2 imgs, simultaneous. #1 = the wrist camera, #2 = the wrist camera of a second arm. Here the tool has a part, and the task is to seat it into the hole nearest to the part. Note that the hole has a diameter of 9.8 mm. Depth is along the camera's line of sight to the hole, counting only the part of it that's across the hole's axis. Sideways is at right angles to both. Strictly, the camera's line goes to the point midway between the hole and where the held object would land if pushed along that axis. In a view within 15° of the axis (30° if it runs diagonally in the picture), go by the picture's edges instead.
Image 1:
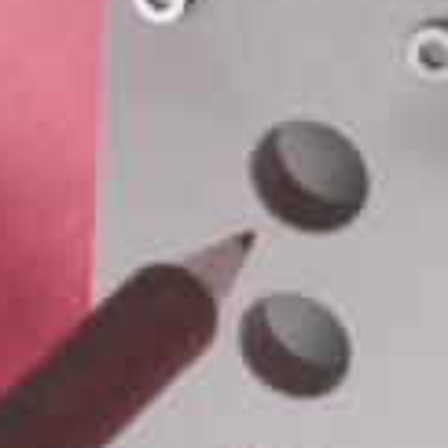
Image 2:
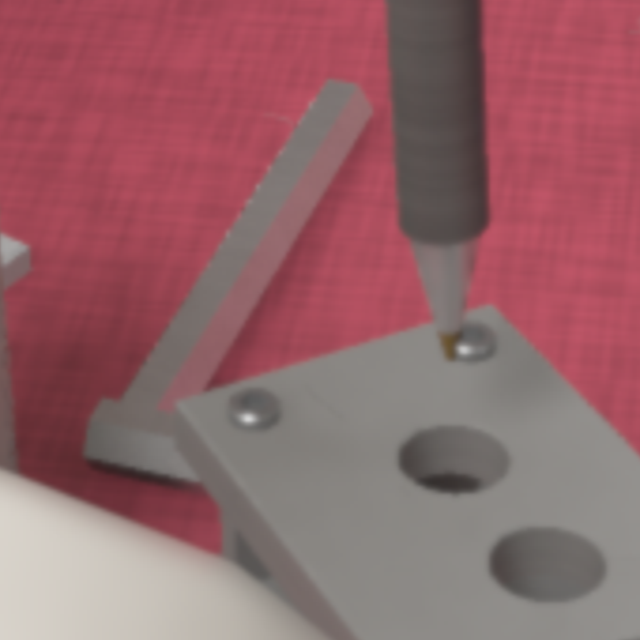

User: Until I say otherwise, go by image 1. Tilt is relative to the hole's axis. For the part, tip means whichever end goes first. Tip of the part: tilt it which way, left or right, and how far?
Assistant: 4° to the left

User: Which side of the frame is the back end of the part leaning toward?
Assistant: Left
